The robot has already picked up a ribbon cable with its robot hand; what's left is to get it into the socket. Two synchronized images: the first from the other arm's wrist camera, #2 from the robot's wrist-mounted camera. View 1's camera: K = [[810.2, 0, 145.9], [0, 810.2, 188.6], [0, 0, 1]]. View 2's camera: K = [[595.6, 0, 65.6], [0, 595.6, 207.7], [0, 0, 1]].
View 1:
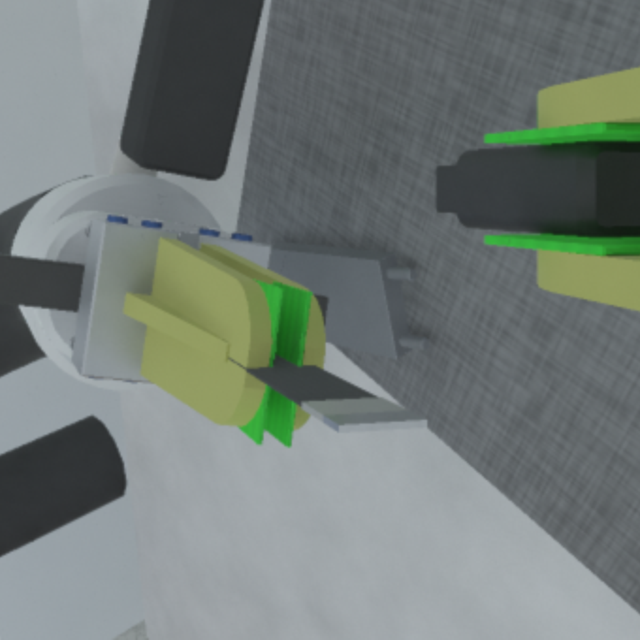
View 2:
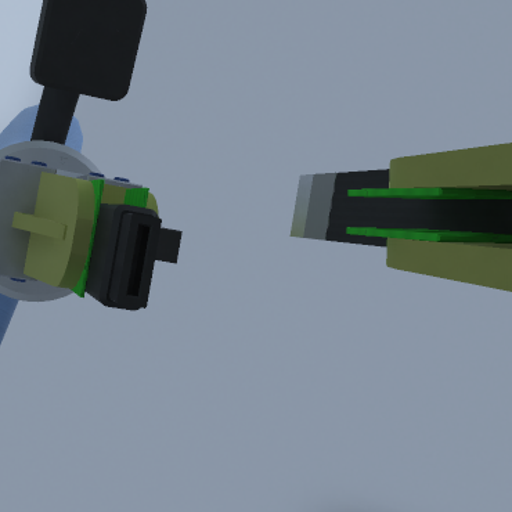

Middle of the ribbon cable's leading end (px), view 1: (383, 426)
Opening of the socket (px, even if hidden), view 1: (495, 189)
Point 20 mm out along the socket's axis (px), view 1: (402, 189)
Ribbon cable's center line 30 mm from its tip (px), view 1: (280, 367)
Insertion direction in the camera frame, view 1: [0.22, 0.00, -0.98]
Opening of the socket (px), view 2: (139, 261)
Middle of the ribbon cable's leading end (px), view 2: (297, 206)
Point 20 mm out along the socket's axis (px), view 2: (184, 276)
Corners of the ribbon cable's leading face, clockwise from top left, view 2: (300, 175), (304, 176), (294, 237), (289, 236)
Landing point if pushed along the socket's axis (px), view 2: (296, 206)
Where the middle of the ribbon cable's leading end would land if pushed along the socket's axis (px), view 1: (384, 426)
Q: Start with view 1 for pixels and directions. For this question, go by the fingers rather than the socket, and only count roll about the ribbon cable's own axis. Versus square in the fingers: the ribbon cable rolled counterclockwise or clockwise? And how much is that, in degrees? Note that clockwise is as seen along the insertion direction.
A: Clockwise, 8°
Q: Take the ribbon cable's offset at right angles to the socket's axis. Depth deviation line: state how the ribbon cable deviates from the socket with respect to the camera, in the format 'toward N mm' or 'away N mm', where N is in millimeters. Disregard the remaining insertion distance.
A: toward 7 mm
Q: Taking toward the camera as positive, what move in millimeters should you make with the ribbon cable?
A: -7 mm
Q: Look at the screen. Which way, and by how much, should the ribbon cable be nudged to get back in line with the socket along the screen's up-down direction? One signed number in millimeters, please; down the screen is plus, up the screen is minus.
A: -29 mm
